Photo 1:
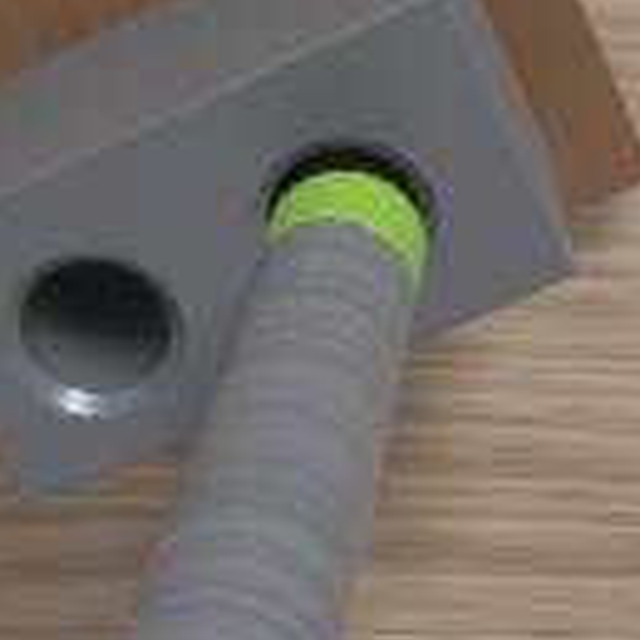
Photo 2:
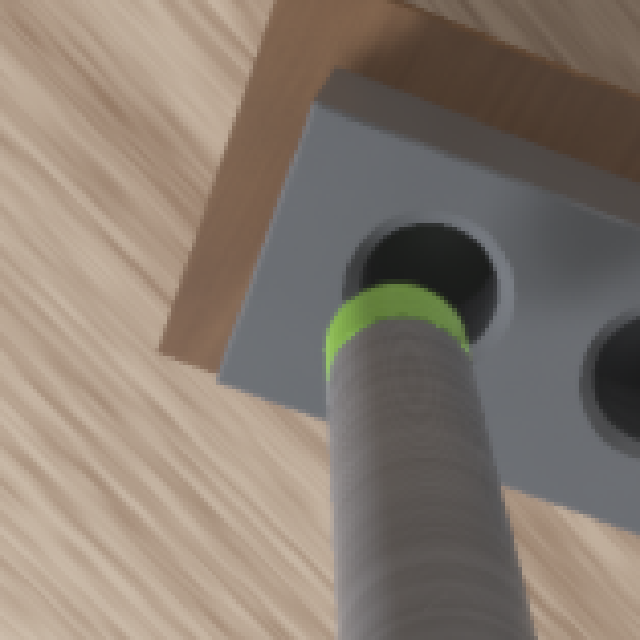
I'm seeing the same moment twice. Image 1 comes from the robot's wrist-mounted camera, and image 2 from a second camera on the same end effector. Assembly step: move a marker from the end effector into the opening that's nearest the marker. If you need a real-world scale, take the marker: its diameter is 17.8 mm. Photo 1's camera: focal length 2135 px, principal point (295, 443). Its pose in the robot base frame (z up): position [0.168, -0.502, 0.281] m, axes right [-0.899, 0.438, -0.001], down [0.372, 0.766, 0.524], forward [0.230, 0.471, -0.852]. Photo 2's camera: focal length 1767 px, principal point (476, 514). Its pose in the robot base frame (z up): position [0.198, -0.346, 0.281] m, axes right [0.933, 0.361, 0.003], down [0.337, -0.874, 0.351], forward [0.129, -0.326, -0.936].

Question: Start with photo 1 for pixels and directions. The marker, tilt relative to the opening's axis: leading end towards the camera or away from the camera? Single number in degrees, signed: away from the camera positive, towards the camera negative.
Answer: 1
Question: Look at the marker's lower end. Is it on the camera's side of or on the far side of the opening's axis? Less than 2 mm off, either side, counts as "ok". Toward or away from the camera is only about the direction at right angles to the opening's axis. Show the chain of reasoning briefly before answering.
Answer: Photo 1: leading end at (347, 241), opening at (343, 226)
Photo 2: leading end at (395, 347), opening at (428, 294)
Let g be the gap along the axis, d the offset away from photo 1's camera, and s the offset to the right in photo 1
s ≈ 0.4 mm
In photo 1 it looks 1.7 mm out along the axis: 0.44 g + 0.9 d = 1.7
In photo 2 it looks 7.0 mm out along the axis: 0.23 g - 0.76 d - 0.6 s = 7.0
Solving: g = 14.4 mm, d = -5.2 mm
Answer: camera's side
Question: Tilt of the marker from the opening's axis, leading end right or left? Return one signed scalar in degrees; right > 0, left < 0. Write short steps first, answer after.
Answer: Leading end at (347, 241)
50 mm back along its center line: (281, 473)
If it were straight, that would be at (358, 481)
The difference has a component of 76.4 px left
At about 10.81 px/mm, that's 76.4 / 10.81 = 7.1 mm
Its tail end leans asin(7.1 / 50) = 8° that way, so its leading end points right
Answer: 8
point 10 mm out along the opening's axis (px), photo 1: (345, 264)
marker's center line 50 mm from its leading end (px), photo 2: (420, 528)
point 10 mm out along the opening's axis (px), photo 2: (427, 313)
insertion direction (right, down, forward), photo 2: [0.00, -0.35, 0.94]
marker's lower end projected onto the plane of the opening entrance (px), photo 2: (400, 319)
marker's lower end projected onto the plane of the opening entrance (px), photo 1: (345, 187)
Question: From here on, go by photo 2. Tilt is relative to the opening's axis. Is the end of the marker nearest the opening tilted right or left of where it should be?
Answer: left
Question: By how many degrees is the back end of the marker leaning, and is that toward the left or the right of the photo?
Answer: 5°, toward the right.
